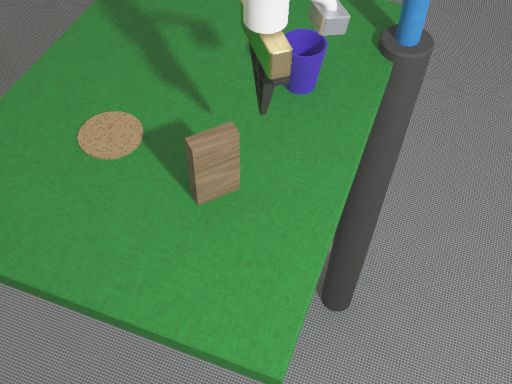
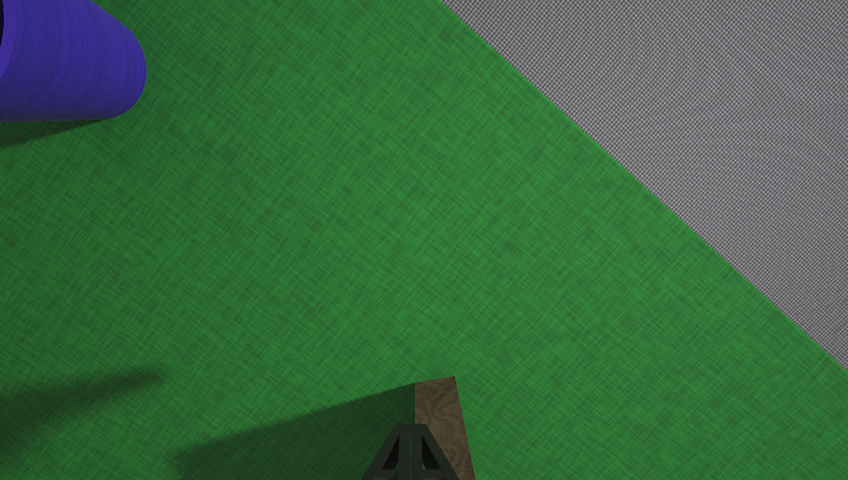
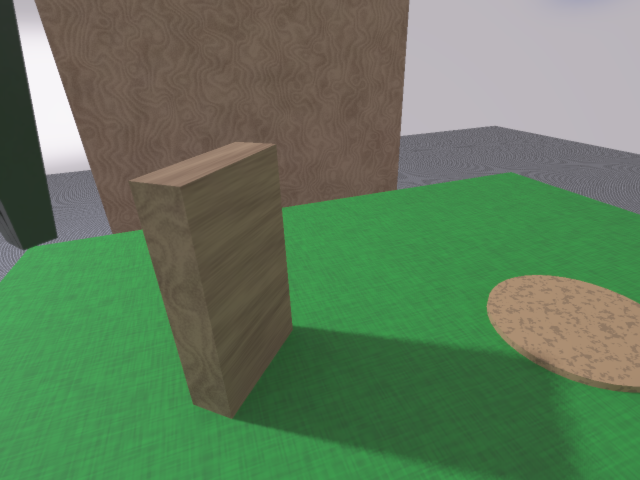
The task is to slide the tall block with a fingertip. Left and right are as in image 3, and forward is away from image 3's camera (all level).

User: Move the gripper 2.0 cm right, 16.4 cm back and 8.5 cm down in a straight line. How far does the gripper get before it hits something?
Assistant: About 17.4 cm
